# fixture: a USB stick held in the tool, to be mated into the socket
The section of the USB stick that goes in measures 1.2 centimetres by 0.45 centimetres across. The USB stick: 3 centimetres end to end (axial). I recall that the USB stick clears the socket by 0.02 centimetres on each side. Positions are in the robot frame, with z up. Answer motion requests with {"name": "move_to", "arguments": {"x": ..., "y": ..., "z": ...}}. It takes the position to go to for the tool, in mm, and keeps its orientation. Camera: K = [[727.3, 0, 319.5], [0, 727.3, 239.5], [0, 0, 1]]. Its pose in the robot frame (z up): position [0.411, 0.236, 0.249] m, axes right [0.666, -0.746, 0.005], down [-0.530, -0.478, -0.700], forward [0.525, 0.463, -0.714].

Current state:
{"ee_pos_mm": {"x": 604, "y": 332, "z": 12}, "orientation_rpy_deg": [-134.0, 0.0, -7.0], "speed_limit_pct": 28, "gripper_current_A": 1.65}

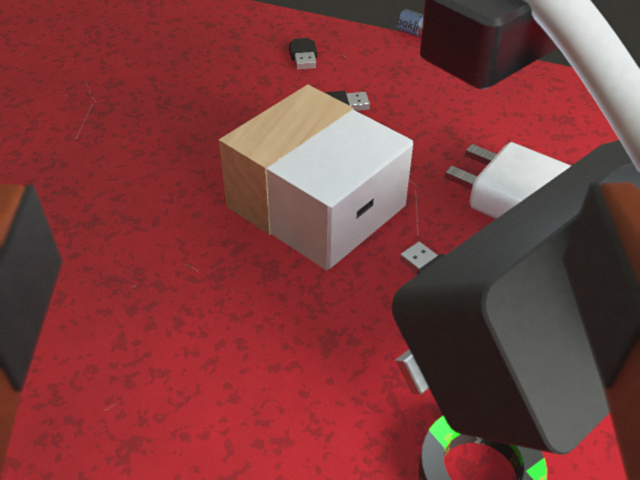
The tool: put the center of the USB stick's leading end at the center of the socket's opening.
{"name": "move_to", "arguments": {"x": 604, "y": 358, "z": 21}}
